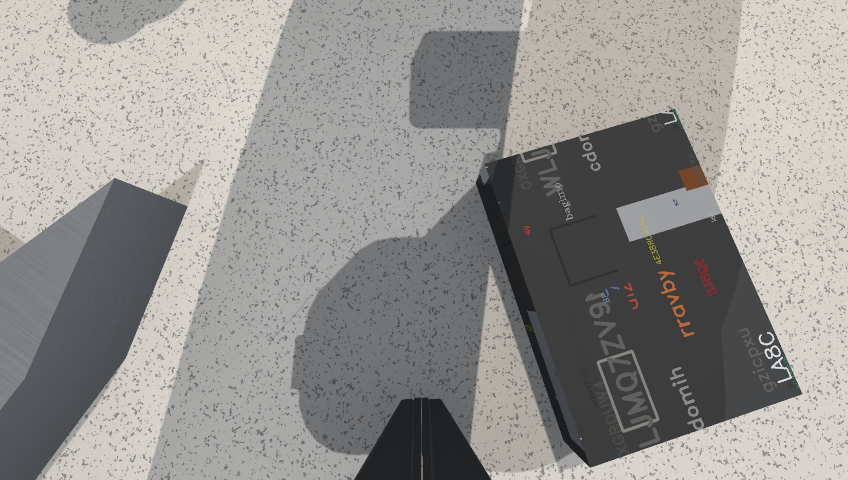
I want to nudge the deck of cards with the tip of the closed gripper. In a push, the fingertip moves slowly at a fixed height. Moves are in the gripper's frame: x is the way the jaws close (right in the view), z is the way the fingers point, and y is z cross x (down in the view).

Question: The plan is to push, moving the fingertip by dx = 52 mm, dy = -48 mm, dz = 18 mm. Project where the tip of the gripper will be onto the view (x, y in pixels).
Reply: (579, 246)

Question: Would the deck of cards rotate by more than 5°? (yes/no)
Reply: yes

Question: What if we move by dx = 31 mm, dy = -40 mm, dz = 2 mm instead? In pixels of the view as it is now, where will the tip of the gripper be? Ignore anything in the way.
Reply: (529, 288)

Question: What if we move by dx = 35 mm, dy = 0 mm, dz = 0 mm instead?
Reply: (538, 417)
